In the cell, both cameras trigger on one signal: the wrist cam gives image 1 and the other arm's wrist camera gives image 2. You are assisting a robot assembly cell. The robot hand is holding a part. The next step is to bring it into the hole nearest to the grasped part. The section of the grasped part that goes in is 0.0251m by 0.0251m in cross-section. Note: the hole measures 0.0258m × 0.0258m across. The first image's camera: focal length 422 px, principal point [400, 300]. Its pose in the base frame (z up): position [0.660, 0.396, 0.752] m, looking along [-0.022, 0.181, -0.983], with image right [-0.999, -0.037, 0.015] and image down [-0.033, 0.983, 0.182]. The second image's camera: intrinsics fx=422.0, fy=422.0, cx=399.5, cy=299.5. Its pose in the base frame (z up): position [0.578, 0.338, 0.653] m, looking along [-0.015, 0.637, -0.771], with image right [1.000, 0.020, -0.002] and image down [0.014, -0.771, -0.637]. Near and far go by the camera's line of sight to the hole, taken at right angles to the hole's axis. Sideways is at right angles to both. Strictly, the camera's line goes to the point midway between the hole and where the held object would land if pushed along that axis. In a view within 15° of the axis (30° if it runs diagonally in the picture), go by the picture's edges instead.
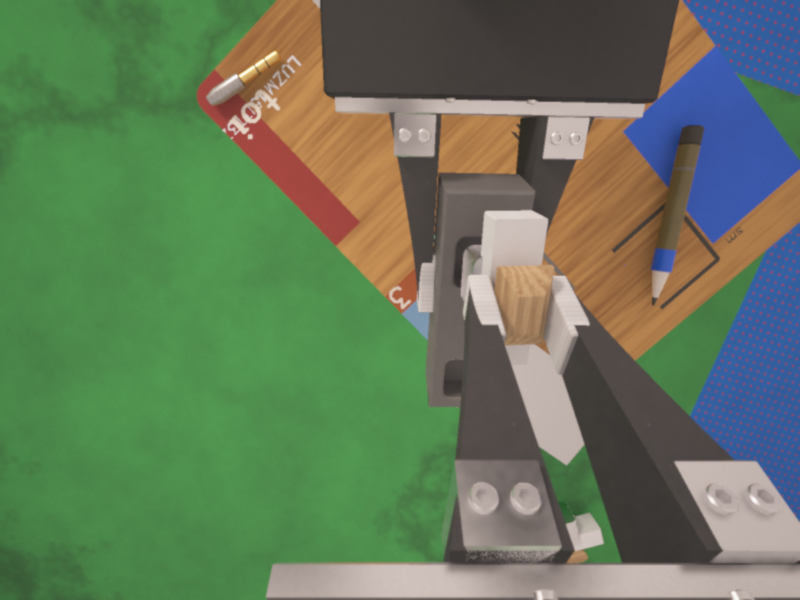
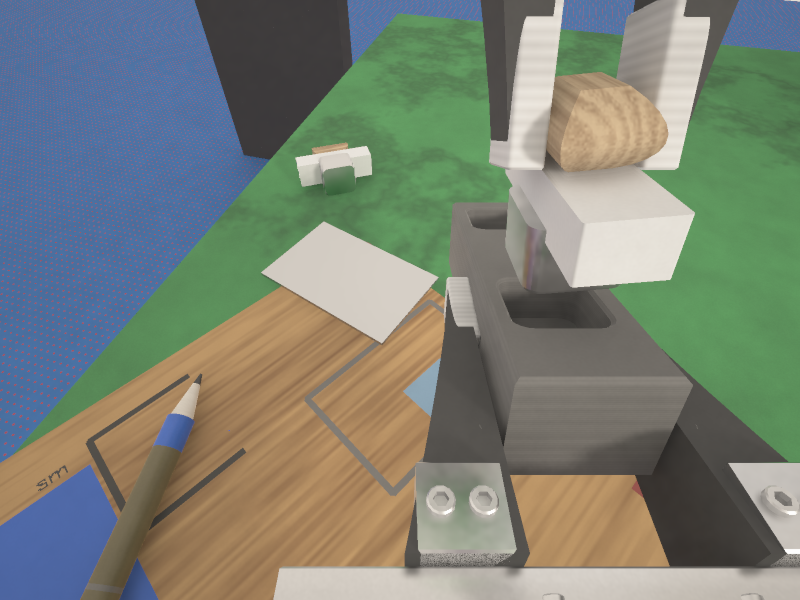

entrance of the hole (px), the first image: [483, 264]
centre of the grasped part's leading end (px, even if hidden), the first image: [490, 272]
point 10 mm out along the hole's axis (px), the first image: [487, 274]
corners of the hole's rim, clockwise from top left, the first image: [457, 237], [516, 238], [507, 290], [452, 289]
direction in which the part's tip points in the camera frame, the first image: [-0.10, -0.39, 0.91]
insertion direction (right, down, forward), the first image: [-0.01, -0.51, 0.86]
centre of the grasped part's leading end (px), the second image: [560, 264]
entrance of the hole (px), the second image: [551, 299]
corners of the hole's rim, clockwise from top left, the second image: [495, 278], [580, 278], [618, 326], [515, 326]
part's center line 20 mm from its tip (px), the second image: [572, 191]
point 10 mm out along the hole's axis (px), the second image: [558, 267]
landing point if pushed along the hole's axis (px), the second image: [552, 304]
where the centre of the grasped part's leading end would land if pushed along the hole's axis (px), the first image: [485, 260]
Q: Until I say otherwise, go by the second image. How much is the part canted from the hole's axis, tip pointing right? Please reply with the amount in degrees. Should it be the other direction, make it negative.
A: +2
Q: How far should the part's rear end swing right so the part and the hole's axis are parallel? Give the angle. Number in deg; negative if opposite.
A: +2
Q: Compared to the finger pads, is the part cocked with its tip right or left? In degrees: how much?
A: 5° right
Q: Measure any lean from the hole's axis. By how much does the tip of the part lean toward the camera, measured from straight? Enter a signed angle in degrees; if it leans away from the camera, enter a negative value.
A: -9°
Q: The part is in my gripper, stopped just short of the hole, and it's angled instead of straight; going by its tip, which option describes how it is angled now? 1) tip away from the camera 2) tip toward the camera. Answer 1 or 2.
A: 1
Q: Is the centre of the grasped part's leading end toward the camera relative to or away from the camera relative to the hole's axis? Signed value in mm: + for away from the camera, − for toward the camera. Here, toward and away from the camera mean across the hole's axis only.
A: -2.2
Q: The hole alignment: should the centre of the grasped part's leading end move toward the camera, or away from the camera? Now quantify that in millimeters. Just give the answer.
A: 2.2 mm away
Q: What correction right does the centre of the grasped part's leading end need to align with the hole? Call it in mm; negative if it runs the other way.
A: -0.4
